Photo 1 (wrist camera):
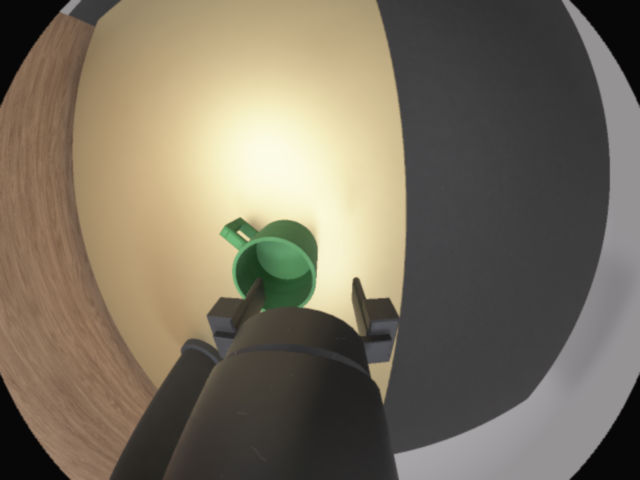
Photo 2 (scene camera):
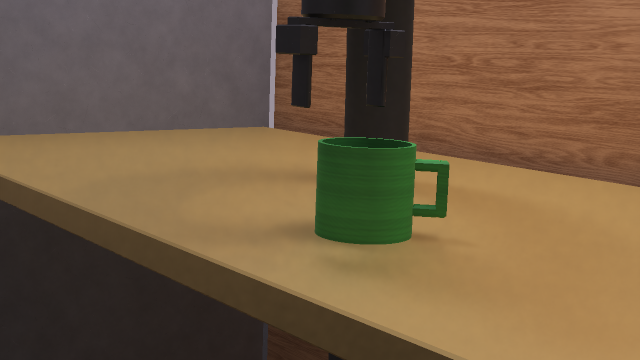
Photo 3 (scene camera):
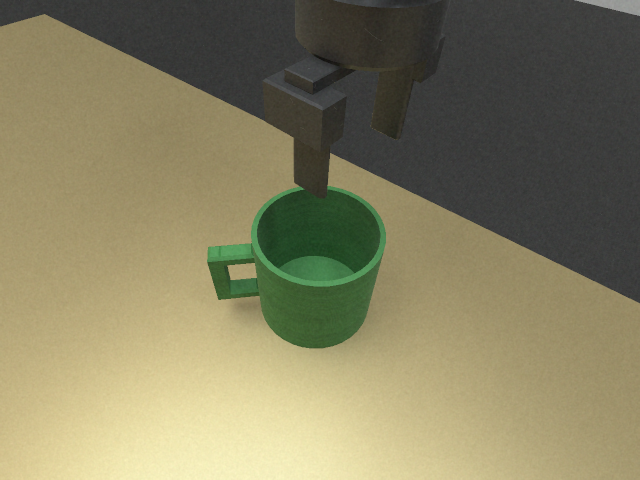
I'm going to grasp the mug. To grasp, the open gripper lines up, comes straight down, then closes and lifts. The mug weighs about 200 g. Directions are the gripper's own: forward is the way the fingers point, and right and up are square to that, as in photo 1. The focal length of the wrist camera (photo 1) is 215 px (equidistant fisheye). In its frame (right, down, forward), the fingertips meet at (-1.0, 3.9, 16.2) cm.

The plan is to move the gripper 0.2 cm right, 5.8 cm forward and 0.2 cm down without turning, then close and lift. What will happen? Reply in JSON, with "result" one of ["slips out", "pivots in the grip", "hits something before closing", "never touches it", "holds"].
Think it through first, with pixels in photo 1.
Open fingertips: (280, 263) and (347, 262)
Their height above the table: 4.9 cm
Way in: clear.
The fingers overlap it by 2.8 cm from their tips.
Width at the pads: 0.5 cm
Once gripped, the pads press on it about 10° from head-on.
Weight: about 200 g
Center of mass: (277, 257), 4.3 cm horizontally from the middle of where it's gripped
The pads can hold that.
Answer: {"result": "holds"}

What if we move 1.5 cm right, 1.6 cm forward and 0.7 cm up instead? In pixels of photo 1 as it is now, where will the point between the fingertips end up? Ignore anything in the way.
(326, 273)

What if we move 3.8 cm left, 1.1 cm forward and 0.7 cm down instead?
(264, 290)

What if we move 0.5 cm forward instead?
(308, 286)

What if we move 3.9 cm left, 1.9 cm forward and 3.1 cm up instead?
(260, 245)
